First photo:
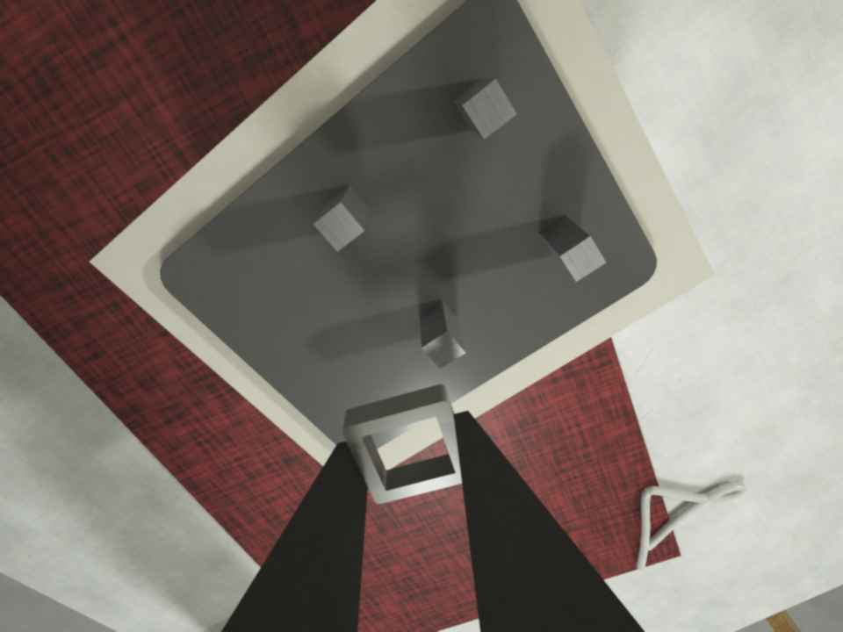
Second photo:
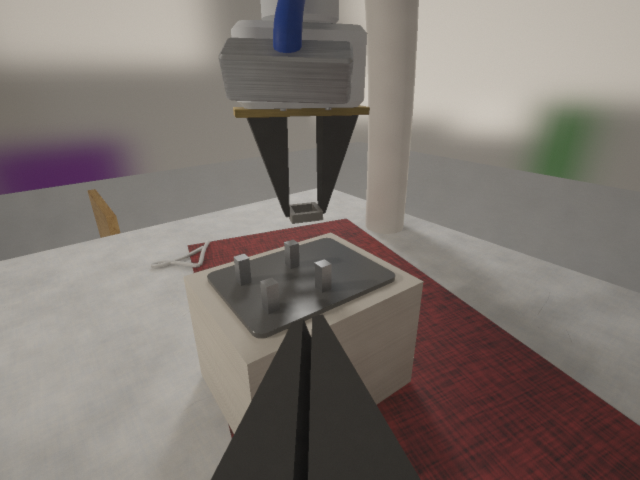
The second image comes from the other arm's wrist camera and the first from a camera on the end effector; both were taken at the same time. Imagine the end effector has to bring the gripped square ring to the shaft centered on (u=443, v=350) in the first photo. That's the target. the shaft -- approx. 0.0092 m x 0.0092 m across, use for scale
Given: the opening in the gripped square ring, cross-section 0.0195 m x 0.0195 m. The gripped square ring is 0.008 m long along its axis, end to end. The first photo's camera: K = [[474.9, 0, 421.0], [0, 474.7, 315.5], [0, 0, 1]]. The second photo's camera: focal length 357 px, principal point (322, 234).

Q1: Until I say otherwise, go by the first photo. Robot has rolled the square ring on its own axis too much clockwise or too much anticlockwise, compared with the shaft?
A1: clockwise

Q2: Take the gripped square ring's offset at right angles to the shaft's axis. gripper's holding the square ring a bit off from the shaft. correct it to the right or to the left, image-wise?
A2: to the right

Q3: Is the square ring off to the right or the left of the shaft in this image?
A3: The left

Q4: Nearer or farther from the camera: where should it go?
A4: nearer
